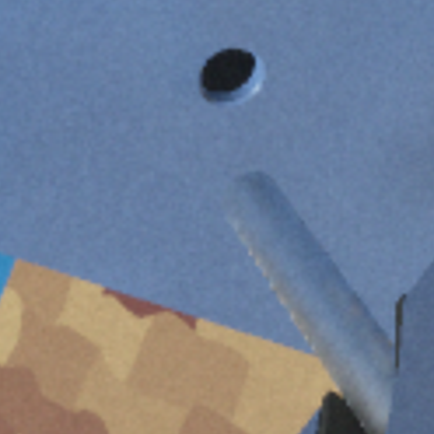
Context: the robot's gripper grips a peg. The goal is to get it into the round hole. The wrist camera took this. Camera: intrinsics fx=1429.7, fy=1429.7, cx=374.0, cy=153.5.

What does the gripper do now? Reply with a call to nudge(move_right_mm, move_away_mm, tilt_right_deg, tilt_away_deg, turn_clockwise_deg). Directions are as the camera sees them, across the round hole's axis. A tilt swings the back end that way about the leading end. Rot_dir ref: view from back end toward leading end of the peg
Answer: nudge(4.1, -5.9, -5, 4, 0)
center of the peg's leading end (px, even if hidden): (247, 195)
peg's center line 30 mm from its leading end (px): (371, 373)
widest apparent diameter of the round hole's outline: 62 px
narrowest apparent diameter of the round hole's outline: 50 px
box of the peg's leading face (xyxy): [224, 173, 270, 217]
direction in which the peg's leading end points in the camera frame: [-0.40, -0.46, 0.79]
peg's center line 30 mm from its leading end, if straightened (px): (354, 404)
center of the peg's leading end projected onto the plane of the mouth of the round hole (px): (217, 136)
